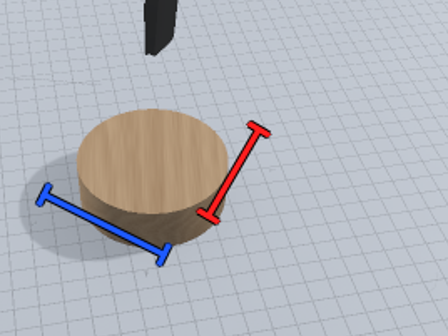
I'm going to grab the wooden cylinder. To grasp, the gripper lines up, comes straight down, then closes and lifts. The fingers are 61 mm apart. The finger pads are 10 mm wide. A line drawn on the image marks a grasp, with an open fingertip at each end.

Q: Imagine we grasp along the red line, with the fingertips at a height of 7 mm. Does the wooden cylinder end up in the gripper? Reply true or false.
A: false
